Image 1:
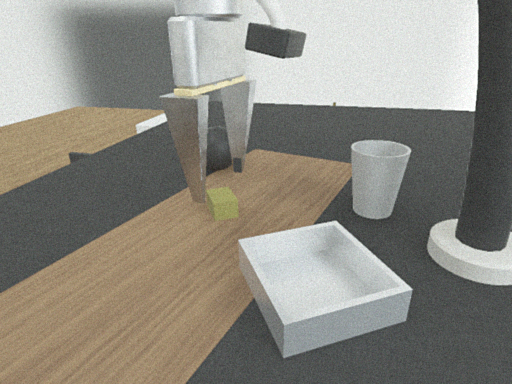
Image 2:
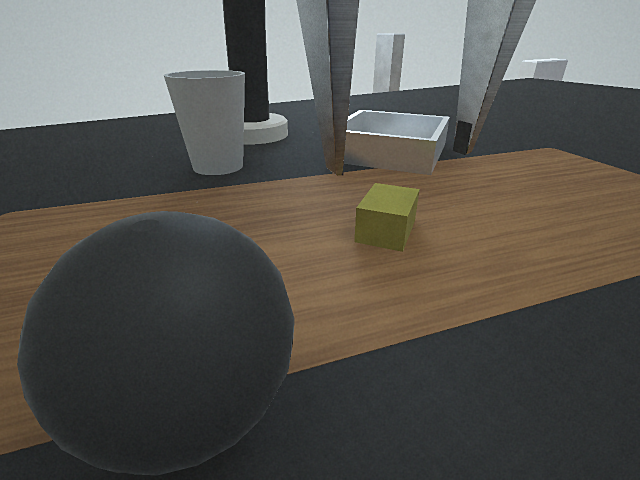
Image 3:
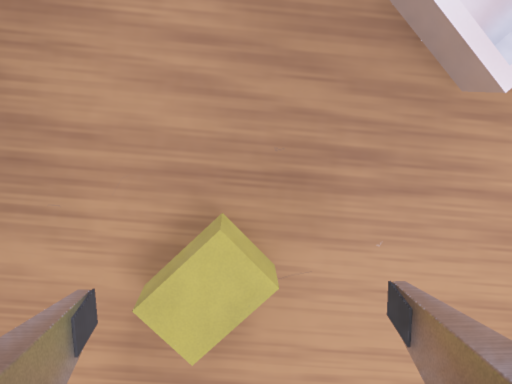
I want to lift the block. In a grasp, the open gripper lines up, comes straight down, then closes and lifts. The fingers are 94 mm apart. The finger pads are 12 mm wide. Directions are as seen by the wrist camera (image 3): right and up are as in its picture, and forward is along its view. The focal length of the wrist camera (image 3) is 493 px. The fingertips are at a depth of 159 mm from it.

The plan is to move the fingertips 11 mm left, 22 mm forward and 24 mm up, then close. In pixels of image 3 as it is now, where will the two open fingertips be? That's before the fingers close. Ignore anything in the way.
[87, 227] and [342, 221]

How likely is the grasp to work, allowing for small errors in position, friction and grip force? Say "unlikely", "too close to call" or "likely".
unlikely

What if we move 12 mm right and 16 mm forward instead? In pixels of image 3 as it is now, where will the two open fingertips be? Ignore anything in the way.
[144, 295] and [407, 288]

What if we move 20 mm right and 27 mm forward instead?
[173, 289] and [420, 282]

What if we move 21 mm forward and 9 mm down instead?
[115, 318] and [372, 310]
